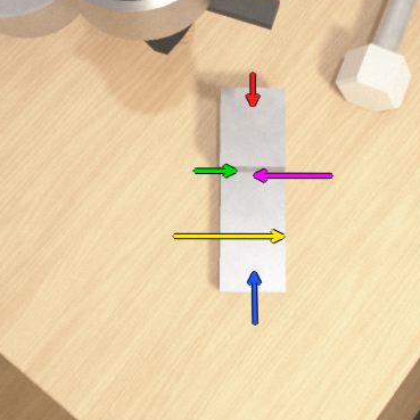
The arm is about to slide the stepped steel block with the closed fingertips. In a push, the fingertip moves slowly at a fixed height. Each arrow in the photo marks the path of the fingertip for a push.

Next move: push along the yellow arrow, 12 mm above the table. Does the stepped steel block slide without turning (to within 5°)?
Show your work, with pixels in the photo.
The push goes from (175, 236) to (282, 236).
In the photo, it goes mostly right.
The center of mass is at (252, 173).
The push's line passes below the center of mass.
Pushing right, below the center of mass, turns it counterclockwise.
Answer: No.
